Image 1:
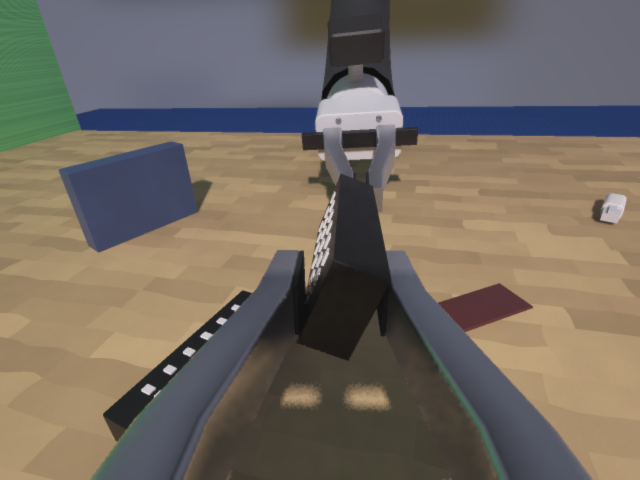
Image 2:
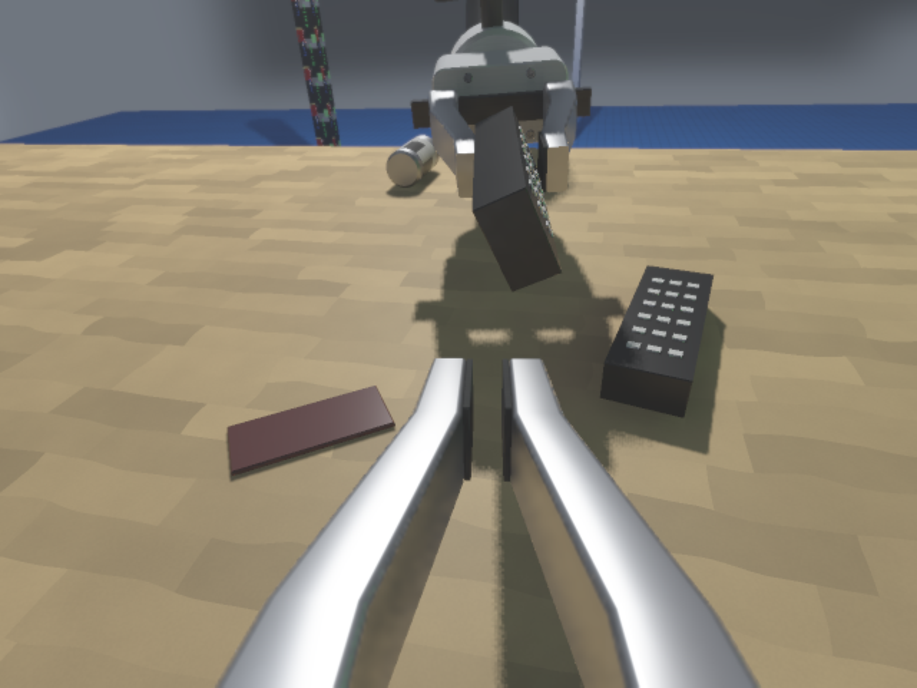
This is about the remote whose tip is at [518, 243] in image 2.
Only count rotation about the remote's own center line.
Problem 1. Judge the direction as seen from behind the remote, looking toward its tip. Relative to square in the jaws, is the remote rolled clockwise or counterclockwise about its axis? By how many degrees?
clockwise, 22 degrees
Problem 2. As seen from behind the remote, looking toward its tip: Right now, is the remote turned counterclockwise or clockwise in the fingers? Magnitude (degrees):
clockwise, 22 degrees
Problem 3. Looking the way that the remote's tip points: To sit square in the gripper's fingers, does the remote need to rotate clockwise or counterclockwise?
counterclockwise
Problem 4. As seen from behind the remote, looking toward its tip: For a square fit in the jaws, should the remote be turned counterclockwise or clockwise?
counterclockwise
